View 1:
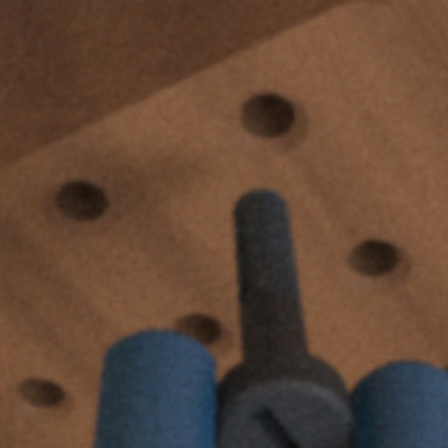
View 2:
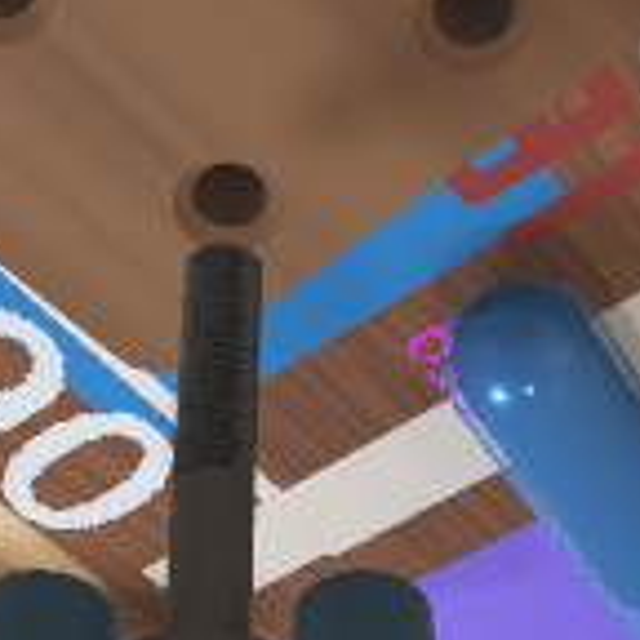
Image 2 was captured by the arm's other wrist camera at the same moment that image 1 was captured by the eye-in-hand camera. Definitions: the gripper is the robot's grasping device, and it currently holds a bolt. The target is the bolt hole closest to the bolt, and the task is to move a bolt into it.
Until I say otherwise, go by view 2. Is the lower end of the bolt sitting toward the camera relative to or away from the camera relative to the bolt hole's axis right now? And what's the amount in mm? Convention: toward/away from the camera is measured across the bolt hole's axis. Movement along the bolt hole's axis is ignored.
toward, 2.6 mm
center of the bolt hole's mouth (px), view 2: x=229, y=206
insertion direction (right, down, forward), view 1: [-0.07, -0.58, 0.81]
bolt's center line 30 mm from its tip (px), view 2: x=207, y=621
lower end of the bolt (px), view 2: x=224, y=266
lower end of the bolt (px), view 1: x=261, y=212
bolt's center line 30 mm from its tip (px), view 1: x=278, y=382
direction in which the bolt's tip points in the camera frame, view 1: [-0.13, -0.37, 0.92]
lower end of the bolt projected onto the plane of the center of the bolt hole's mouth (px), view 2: x=229, y=178
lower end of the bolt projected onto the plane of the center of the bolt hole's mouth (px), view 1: x=261, y=142
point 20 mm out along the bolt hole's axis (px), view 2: x=219, y=366
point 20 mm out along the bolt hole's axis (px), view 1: x=266, y=251
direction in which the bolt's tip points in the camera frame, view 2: [0.01, -0.88, 0.48]
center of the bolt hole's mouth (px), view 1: x=267, y=124
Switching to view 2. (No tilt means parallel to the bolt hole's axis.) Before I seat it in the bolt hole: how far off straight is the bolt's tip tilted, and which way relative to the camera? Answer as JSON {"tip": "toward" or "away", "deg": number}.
{"tip": "toward", "deg": 14}
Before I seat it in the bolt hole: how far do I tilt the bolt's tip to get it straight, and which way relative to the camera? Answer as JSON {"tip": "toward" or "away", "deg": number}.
{"tip": "away", "deg": 14}
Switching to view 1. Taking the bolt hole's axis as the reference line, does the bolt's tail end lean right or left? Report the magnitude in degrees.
right, 3°
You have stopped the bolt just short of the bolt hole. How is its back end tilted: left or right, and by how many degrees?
Right, 3°
